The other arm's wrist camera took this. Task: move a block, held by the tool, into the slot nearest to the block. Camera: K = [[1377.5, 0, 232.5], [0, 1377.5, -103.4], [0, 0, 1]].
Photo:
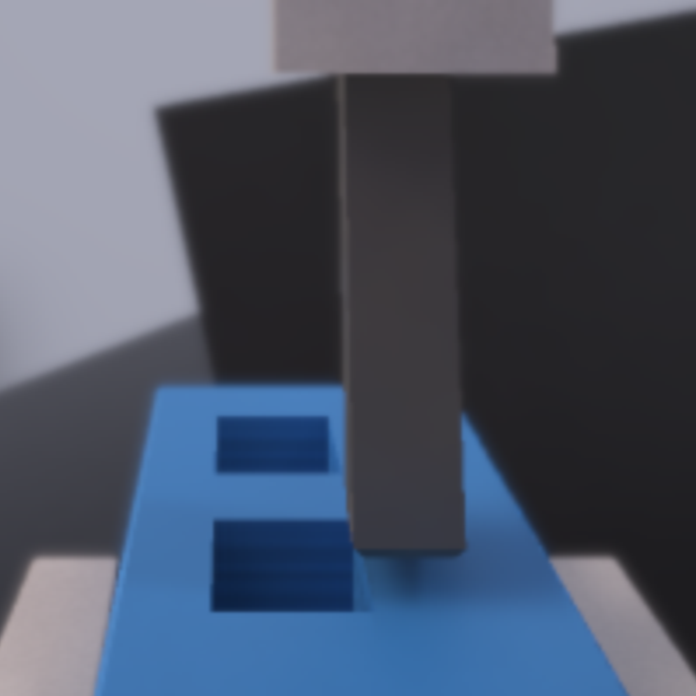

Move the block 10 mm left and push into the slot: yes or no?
No. Swing the block's back end 7 degrees toward the camera, pivoting on its tip. Twist it 2 degrees counterclockwise, as seen from its back end. Then make that move, and slide it straight in.
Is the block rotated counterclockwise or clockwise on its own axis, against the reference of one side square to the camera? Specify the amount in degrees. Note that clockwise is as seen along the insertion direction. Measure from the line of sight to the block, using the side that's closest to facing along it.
Counterclockwise, 4 degrees
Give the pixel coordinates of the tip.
(402, 534)
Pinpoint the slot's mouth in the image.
(287, 561)
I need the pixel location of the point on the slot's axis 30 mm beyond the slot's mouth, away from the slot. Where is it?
(286, 214)
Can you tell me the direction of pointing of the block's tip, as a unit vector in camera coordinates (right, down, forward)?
[0.00, 0.98, -0.21]
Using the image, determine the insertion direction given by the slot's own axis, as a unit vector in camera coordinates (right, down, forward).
[0.00, 1.00, -0.09]
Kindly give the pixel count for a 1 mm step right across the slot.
11.4
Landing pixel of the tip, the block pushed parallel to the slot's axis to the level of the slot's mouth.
(402, 565)
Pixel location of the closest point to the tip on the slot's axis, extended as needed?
(287, 531)
